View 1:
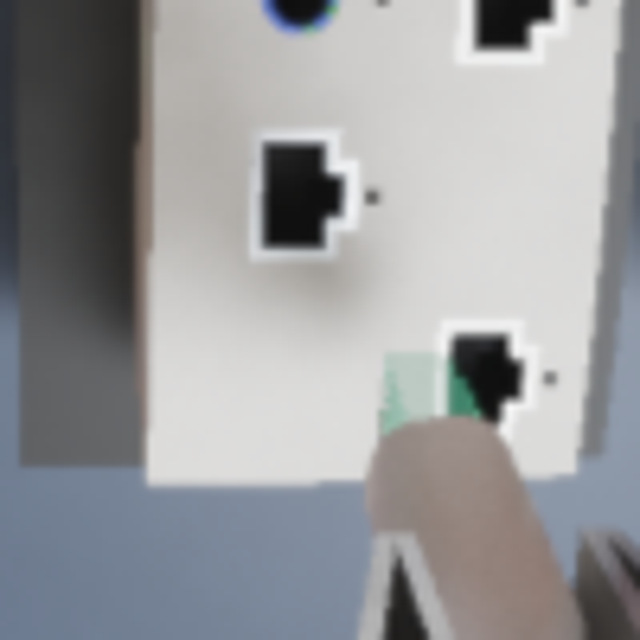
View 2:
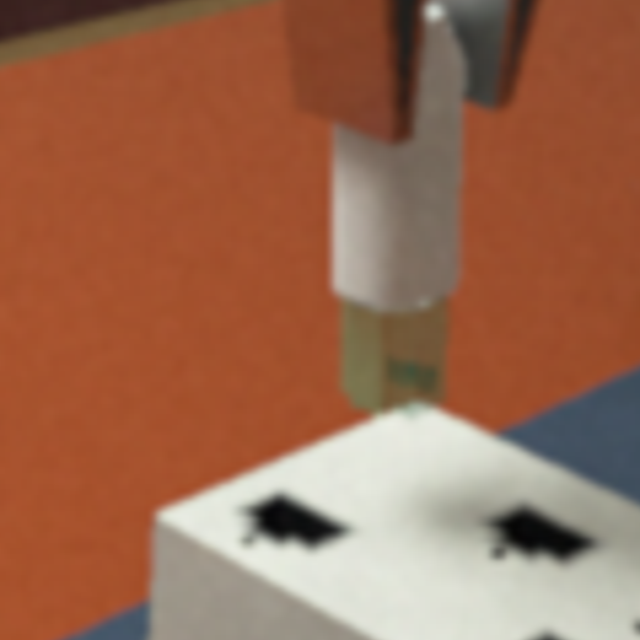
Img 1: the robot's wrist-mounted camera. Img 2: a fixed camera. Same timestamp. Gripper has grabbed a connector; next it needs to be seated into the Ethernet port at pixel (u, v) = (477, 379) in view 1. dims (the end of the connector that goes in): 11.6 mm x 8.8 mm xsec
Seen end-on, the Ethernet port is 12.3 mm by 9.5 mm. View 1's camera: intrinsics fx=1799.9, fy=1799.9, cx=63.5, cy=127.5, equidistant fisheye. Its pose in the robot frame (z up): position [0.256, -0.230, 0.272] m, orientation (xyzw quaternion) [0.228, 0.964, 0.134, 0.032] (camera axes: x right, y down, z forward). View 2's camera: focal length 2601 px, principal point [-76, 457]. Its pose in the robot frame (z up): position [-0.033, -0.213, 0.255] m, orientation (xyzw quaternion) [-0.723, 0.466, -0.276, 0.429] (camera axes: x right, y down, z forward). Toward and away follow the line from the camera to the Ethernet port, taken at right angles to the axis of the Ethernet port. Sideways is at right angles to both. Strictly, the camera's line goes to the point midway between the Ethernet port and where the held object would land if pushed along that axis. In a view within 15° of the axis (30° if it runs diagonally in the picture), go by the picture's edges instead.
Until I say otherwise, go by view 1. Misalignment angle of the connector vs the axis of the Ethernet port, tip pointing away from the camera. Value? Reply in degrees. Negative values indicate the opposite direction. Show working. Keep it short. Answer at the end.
If it were straight, the connector would be seen about 27° from end-on
It's seen about 31° from end-on
Its back end leans 31 - 27 = 4° farther from the camera, so its tip points closer to the camera
Answer: -4
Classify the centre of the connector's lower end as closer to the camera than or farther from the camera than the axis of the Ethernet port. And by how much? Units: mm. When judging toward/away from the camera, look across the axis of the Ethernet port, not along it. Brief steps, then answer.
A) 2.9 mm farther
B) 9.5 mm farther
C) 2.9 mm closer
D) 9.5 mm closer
View 1: tip at [410, 400], Ethernet port at [477, 379]
View 2: tip at [393, 398], Ethernet port at [295, 520]
Let g be the gap along the axis, d the offset away from view 1's camera, and s the offset to the right in view 1
s ≈ -7.5 mm
In view 1 it looks -1.4 mm out along the axis: 0.46 g + 0.89 d + 0.04 s = -1.4
In view 2 it looks 16.4 mm out along the axis: 0.87 g + 0.12 d - 0.48 s = 16.4
Solving: g = 16.0 mm, d = -9.5 mm
Answer: D
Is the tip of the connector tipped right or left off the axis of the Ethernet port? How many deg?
right, 2°
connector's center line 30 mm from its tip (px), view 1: [468, 563]
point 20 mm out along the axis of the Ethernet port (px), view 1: [517, 456]
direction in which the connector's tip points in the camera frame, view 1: [-0.01, -0.35, 0.94]
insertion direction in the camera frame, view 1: [0.00, -0.27, 0.96]
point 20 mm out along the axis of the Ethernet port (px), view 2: [306, 382]
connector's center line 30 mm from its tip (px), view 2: [397, 174]
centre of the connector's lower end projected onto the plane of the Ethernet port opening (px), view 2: [382, 508]
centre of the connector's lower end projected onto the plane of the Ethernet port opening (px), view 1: [385, 341]
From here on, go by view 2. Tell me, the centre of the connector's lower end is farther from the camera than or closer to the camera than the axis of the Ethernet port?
farther
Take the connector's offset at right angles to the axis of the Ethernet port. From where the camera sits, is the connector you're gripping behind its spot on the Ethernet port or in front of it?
Behind
